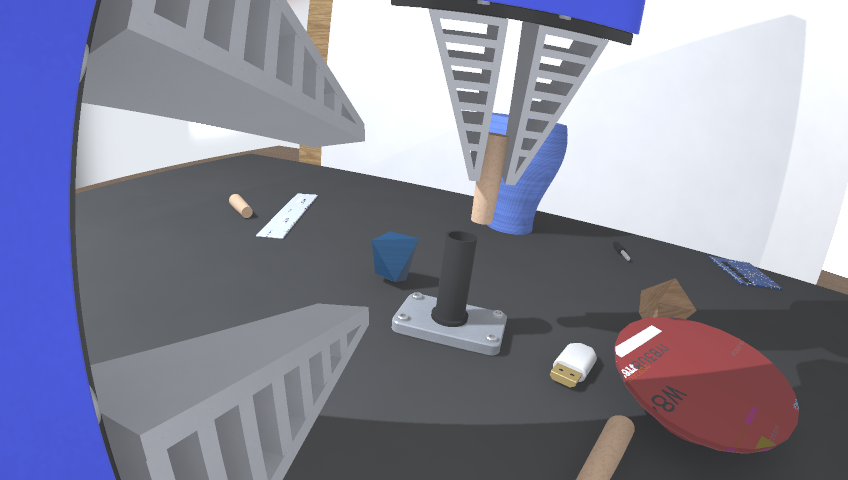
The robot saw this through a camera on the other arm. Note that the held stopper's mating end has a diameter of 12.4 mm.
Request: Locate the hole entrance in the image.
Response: [461, 236]

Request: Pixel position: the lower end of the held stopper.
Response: [481, 220]

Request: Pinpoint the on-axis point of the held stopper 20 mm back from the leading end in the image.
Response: [488, 182]

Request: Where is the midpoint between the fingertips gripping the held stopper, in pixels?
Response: [489, 175]

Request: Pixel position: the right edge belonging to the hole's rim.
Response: [474, 238]

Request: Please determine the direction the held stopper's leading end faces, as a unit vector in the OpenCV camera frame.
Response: [-0.12, 0.92, 0.37]

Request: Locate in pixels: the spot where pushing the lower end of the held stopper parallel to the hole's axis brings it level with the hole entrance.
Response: [479, 235]

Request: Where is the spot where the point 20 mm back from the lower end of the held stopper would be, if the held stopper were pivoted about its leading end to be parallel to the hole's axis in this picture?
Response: [487, 182]

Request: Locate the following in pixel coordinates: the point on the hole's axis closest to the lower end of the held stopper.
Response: [463, 221]

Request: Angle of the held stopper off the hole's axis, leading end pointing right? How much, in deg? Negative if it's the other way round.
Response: -1

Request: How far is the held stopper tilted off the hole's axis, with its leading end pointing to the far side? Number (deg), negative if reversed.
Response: 0

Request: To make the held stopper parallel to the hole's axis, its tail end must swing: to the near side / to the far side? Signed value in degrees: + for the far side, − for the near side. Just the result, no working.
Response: 0

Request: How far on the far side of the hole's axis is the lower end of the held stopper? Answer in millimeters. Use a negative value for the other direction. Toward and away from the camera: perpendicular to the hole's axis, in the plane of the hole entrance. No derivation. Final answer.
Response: 5.0

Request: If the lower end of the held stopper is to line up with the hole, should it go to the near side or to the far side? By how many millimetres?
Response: 5.0 mm to the near side

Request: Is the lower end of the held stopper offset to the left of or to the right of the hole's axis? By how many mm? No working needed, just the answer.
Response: 8.9 mm right

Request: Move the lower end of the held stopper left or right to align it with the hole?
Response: left
